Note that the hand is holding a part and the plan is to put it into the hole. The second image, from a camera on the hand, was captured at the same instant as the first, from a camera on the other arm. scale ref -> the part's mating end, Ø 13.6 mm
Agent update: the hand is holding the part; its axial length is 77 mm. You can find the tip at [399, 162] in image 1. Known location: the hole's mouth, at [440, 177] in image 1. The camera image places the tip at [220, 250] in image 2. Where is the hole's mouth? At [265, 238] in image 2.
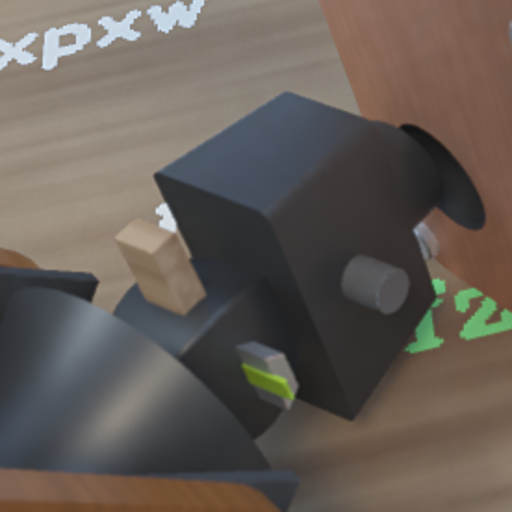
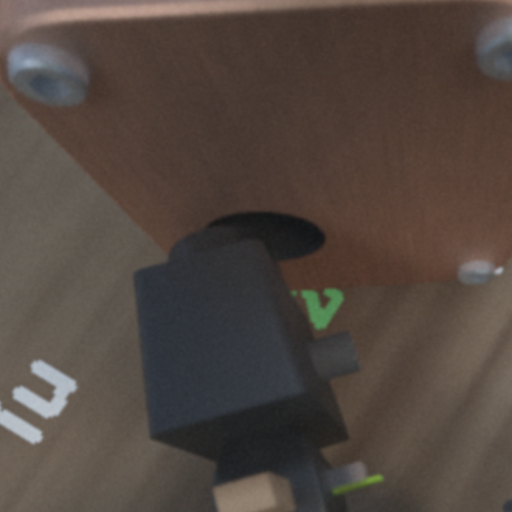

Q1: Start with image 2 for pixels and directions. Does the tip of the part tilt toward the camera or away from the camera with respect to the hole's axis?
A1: Away
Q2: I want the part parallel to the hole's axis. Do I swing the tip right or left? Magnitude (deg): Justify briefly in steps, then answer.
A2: Tip at [220, 250]
30 mm back along its center line: [277, 471]
If it were straight, that would be at [227, 480]
The difference has a component of 50.3 px right
At about 8.38 px/mm, that's 50.3 / 8.38 = 6.0 mm
Its rear end leans asin(6.0 / 30) = 12° that way, so its tip points left
=> Right, 12°
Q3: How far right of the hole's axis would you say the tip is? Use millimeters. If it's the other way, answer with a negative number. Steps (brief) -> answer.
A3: Tip at [220, 250], hole at [265, 238]
Gap along the axis ≈ 1.5 mm
Pushed straight in, it lands at [220, 239]
Its miss has a component of 45.4 px left
Scale that way ≈ 7.95 px/mm
Offset = 45.4 / 7.95 = 5.7 mm
=> -5.7
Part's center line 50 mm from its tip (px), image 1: [105, 454]
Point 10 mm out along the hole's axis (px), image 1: [376, 225]
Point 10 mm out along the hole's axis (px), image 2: [268, 311]
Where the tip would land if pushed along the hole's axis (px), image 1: [409, 155]
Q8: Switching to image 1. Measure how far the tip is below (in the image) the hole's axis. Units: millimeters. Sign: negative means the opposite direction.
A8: -4.3
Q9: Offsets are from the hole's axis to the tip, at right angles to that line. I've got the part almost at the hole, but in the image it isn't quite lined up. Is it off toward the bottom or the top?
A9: top
